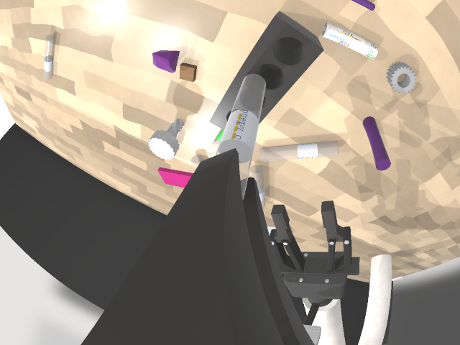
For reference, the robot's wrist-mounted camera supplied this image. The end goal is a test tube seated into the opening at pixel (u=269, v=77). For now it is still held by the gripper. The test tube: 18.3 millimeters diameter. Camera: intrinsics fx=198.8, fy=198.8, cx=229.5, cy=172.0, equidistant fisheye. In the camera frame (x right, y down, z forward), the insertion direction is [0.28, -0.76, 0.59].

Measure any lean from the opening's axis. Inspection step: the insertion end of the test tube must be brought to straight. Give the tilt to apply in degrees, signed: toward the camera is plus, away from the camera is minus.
-2°
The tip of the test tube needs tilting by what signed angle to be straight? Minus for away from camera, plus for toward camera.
-2°
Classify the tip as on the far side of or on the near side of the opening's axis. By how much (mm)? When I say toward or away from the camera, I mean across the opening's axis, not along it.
far side, 10 mm
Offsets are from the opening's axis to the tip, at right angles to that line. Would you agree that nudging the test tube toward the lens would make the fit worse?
No
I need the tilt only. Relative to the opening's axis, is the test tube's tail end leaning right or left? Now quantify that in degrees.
right, 4 degrees
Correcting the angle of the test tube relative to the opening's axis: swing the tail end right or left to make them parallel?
left
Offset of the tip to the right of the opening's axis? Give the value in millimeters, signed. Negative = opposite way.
-9
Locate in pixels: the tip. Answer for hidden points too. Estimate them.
[254, 83]
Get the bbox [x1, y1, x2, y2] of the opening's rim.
[255, 64, 283, 89]
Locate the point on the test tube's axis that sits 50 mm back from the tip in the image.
[243, 122]
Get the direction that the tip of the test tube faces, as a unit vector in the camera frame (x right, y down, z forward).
[0.22, -0.80, 0.56]
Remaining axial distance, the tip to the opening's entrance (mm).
1 mm
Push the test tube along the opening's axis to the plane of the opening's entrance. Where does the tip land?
[254, 83]
